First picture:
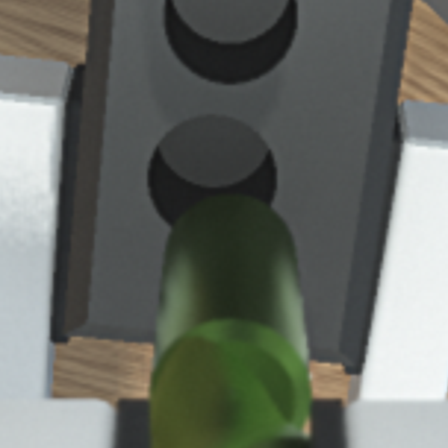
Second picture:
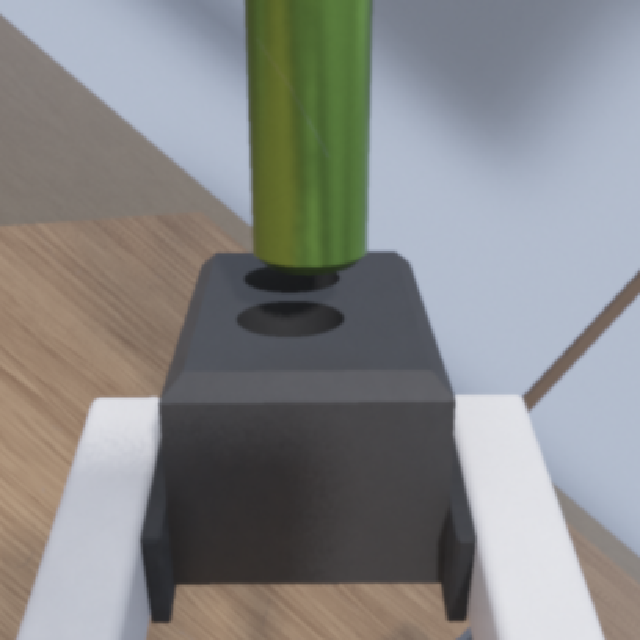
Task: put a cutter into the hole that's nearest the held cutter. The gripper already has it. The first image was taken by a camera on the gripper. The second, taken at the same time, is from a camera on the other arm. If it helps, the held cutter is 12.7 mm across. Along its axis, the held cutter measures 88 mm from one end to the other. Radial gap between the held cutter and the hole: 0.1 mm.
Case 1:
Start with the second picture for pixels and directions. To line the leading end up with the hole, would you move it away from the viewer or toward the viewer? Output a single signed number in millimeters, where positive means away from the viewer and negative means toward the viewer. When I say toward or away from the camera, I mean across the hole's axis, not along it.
+5

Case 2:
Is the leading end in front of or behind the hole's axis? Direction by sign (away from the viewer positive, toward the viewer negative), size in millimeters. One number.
-5

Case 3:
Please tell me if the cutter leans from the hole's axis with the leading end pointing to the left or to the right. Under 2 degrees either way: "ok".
ok
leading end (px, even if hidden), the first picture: (230, 254)
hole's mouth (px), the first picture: (212, 179)
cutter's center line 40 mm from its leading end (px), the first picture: (230, 404)
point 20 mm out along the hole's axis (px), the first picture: (210, 235)
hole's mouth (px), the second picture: (290, 318)
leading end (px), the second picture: (310, 261)
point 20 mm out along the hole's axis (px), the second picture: (287, 145)
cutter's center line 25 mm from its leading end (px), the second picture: (308, 14)
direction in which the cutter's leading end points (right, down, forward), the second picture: [0.01, 0.88, 0.47]
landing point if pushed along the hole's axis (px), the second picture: (310, 332)
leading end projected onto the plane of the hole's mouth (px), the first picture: (230, 230)
